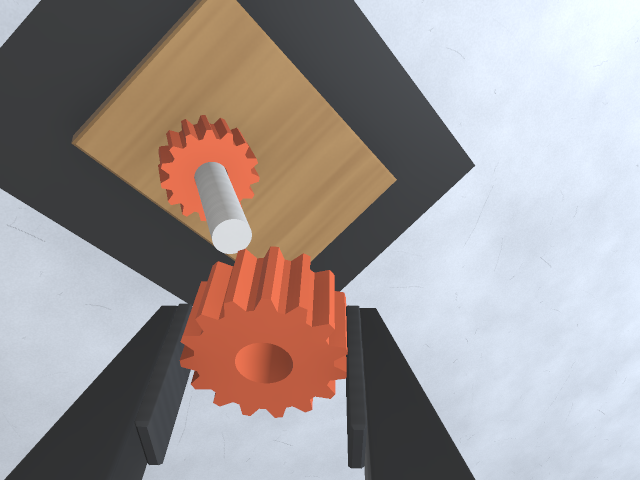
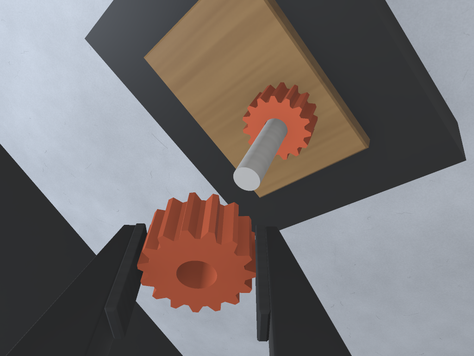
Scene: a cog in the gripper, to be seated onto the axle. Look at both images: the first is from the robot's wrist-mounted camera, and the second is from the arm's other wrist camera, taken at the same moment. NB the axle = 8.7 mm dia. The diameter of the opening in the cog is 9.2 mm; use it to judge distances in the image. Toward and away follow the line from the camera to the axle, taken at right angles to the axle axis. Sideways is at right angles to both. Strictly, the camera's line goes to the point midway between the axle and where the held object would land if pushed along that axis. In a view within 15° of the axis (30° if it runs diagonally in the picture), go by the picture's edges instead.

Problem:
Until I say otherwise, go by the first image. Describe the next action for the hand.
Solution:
Tilt the cog's rear end 19° to the right, pivoting on its leading end. Move the cog 2.5 mm to the left and 0.9 mm nearer to the camera. Then push it straight on.
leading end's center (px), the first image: [272, 307]
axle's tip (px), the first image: [232, 236]
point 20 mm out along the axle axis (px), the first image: [250, 288]
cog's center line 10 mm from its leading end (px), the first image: [266, 348]
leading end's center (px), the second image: [202, 234]
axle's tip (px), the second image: [246, 179]
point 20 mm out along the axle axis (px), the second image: [221, 221]
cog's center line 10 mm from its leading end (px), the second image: [198, 264]
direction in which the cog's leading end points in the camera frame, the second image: [0.02, -0.55, 0.83]
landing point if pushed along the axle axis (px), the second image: [238, 176]
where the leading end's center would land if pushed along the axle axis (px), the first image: [244, 236]
